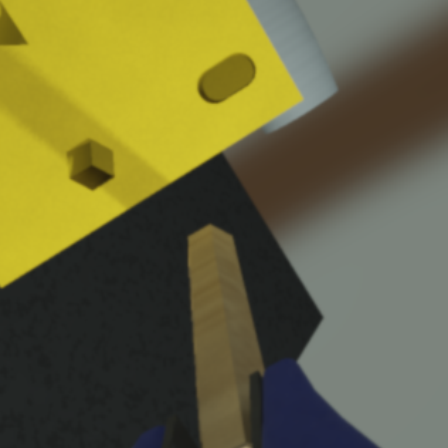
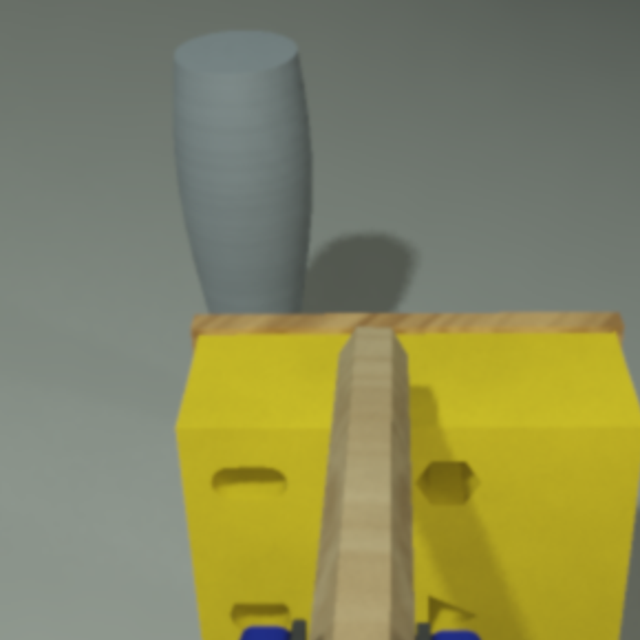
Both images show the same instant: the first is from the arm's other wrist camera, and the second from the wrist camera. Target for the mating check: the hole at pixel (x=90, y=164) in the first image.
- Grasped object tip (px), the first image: (210, 247)
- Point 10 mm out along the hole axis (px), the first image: (81, 170)
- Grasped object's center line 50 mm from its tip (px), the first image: (225, 354)
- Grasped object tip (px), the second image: (373, 353)
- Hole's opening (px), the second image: (448, 483)
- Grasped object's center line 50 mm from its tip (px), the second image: (366, 537)
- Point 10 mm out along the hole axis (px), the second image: (451, 523)
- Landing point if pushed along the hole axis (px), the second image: (373, 347)
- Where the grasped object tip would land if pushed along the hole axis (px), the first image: (210, 245)

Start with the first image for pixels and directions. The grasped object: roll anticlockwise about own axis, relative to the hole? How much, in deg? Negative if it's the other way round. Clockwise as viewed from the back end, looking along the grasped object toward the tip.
-2

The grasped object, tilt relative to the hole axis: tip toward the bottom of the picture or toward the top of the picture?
Up

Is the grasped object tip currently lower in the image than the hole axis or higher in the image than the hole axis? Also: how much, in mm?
Lower, 19 mm

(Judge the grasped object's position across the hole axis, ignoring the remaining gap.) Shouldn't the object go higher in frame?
Yes

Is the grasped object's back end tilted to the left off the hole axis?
No

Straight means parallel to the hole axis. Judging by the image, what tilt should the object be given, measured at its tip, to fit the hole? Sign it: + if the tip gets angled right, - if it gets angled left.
5°

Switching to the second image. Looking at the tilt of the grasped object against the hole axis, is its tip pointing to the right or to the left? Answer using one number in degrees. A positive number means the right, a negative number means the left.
0
